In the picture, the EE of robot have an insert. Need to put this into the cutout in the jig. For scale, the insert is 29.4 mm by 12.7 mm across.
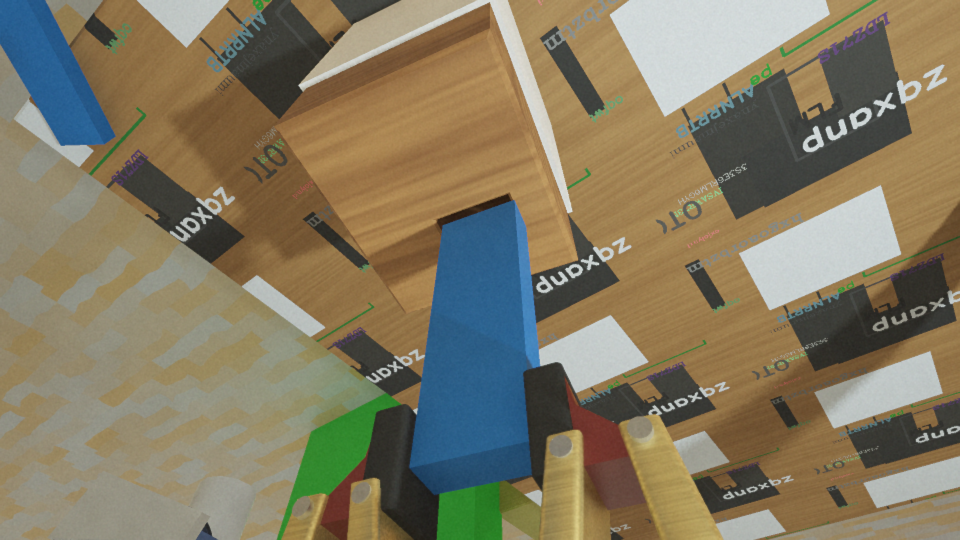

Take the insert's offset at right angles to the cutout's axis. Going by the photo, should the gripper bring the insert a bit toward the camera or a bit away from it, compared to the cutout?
A bit away from the camera, 1.3 mm.

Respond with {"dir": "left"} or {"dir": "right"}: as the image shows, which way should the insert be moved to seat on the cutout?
{"dir": "left"}

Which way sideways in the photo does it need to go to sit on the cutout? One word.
left
